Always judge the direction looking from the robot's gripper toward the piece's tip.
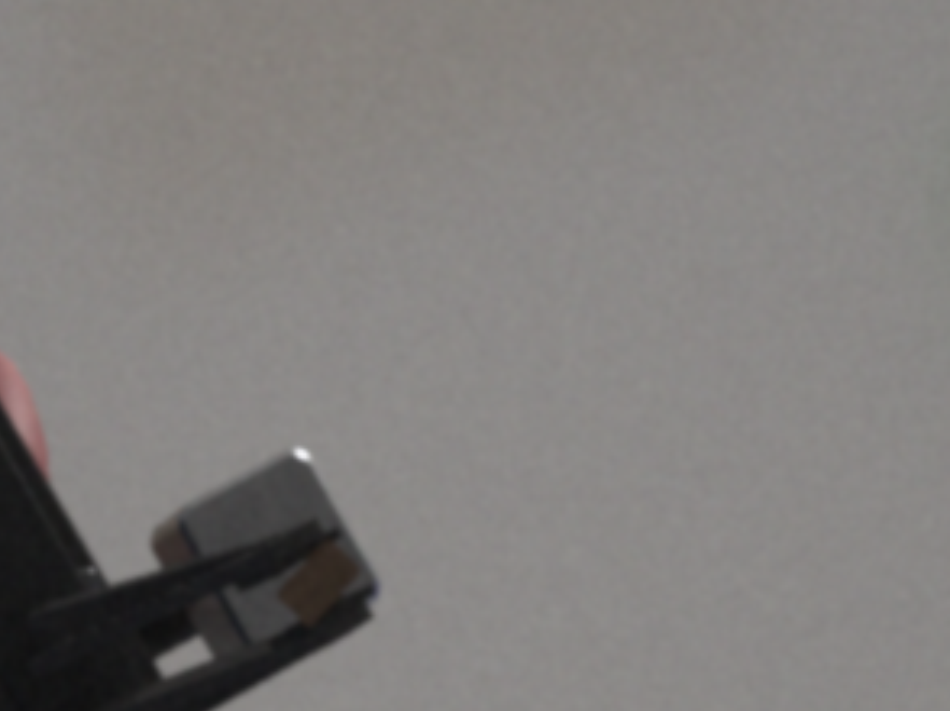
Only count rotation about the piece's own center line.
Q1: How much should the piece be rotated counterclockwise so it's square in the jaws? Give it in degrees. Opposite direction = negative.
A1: +17
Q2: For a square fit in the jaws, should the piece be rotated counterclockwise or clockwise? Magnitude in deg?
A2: 17° counterclockwise
